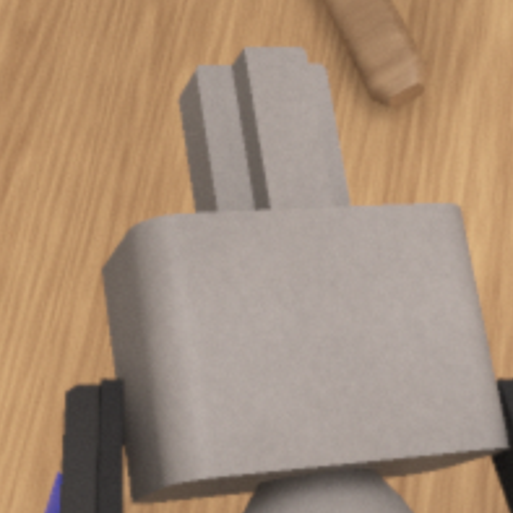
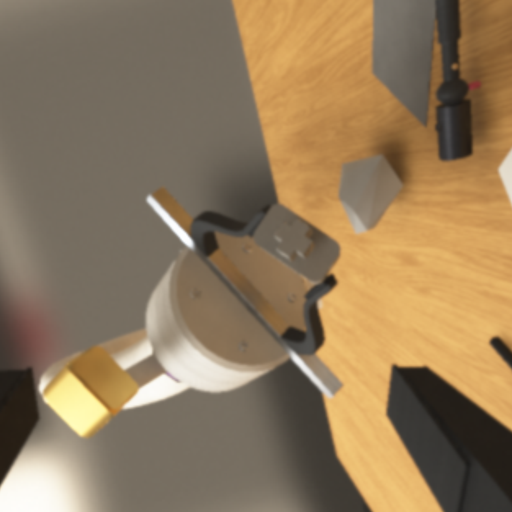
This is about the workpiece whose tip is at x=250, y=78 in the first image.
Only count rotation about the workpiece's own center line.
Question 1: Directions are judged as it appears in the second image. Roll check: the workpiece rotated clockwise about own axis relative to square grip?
No
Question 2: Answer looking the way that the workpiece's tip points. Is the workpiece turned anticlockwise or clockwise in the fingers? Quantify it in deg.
13.2° clockwise
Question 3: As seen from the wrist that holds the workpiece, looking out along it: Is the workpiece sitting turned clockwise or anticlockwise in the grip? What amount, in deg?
13.2° clockwise
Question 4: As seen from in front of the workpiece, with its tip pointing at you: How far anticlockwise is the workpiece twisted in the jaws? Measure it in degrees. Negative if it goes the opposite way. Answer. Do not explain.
+13.2
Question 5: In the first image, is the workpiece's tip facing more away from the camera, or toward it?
Away
